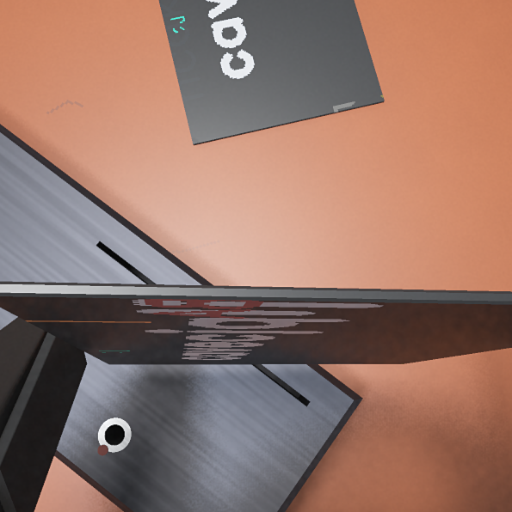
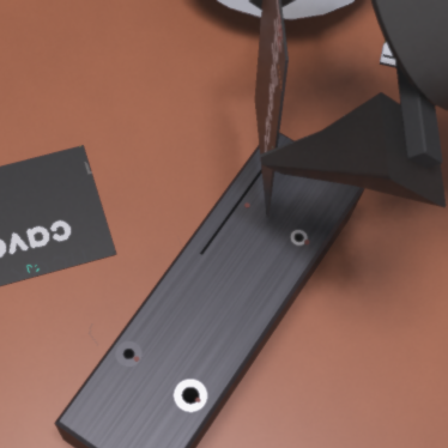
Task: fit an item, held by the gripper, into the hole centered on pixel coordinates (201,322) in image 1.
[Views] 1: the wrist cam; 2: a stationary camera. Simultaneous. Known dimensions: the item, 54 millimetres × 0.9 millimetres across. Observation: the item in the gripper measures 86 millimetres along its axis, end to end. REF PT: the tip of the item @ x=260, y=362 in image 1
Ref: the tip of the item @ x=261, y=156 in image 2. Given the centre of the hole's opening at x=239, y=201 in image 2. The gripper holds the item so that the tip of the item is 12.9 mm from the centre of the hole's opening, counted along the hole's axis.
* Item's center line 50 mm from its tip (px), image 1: x=312, y=340
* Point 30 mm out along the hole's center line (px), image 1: x=185, y=311
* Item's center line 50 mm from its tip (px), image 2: x=270, y=69
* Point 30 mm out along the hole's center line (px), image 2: x=247, y=164
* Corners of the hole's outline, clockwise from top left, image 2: x=273, y=151, x=276, y=152, x=203, y=253, x=201, y=251
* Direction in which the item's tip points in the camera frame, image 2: [0.03, 0.45, 0.89]
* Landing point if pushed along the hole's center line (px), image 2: x=257, y=172
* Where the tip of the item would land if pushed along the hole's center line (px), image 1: x=260, y=362
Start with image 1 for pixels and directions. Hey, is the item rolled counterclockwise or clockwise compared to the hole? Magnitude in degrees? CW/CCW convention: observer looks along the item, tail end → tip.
Counterclockwise, 36.6 degrees
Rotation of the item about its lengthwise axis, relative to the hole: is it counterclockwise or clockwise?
Counterclockwise
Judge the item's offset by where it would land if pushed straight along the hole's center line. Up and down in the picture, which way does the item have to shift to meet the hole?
Up
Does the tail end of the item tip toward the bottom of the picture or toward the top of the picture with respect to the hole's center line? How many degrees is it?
Up, 2.8 degrees
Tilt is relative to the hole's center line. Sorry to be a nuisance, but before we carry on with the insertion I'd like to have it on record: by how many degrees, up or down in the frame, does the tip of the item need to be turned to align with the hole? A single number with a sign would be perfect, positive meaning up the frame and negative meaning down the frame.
+2.8°
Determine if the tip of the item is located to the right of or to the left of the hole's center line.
Right
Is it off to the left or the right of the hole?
right
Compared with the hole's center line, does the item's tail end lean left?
No
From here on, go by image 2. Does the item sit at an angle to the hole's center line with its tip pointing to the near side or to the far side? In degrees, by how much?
Near side, 5.9 degrees
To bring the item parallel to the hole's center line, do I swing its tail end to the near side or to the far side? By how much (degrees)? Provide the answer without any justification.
Near side, 5.9 degrees
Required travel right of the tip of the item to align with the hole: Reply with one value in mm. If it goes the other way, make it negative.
-4
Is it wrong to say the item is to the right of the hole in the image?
No
